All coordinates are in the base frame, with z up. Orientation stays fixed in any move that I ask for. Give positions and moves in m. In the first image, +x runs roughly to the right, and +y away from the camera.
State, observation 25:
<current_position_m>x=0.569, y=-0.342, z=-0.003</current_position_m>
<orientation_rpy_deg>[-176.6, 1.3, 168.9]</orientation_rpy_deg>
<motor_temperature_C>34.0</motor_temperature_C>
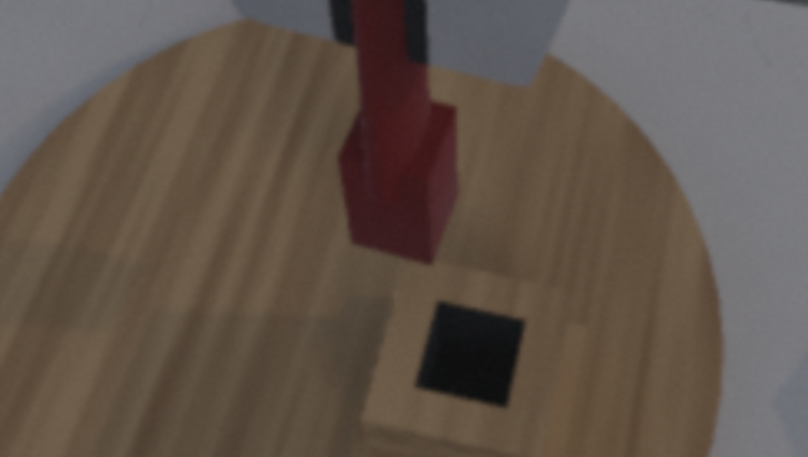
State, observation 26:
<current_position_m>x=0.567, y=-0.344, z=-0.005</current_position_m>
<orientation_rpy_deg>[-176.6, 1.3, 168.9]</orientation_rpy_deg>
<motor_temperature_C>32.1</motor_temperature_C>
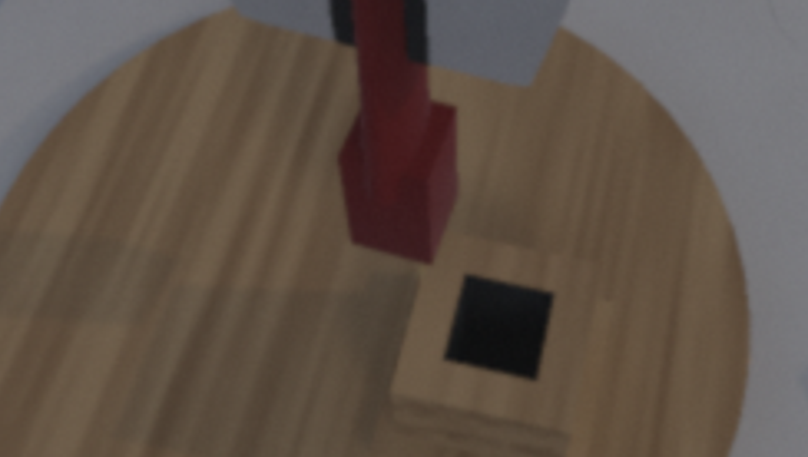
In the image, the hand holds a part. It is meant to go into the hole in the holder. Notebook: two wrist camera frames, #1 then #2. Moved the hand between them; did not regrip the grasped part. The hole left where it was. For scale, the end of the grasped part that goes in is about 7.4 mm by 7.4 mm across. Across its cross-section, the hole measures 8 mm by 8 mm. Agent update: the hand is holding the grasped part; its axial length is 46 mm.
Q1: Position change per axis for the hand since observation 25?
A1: x=-0.002, y=-0.002, z=-0.002
